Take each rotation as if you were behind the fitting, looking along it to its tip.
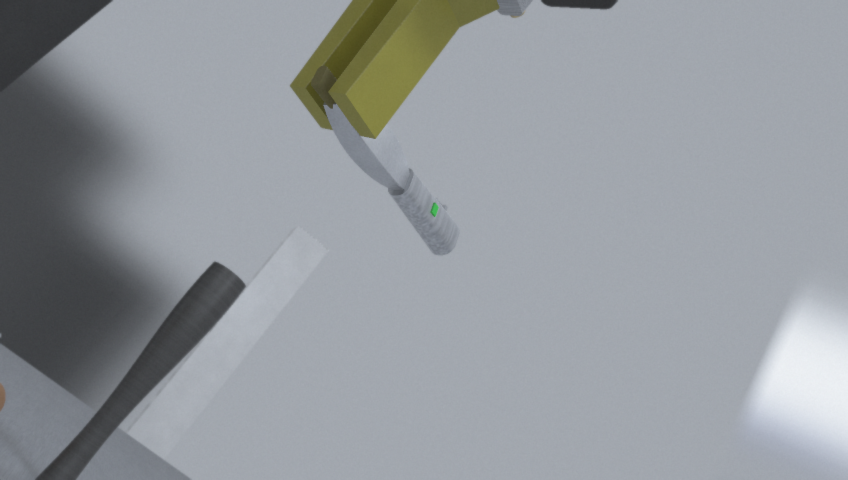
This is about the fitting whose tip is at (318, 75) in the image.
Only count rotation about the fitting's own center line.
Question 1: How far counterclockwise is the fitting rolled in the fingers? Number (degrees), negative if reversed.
-13
